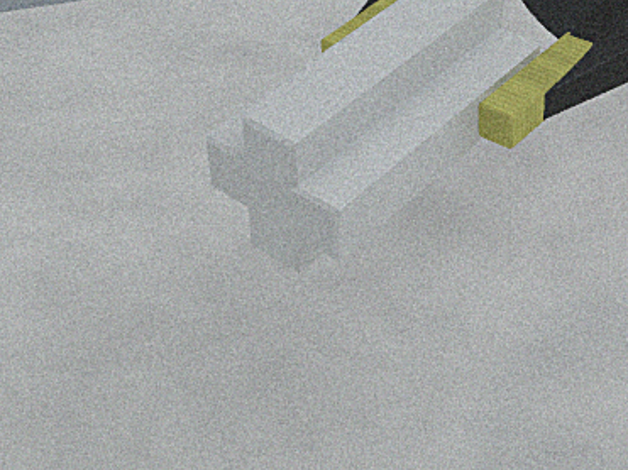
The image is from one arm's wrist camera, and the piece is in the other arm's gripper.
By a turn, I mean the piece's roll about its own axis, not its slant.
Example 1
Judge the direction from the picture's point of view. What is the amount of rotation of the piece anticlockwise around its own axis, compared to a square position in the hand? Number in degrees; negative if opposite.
-6
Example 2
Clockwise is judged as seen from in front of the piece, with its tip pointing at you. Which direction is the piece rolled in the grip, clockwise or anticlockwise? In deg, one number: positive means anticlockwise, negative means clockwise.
-6
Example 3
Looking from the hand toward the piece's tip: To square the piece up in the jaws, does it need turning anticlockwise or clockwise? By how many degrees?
6° clockwise
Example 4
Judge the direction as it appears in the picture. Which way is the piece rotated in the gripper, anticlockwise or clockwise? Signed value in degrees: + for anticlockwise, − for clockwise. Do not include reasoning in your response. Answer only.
-6
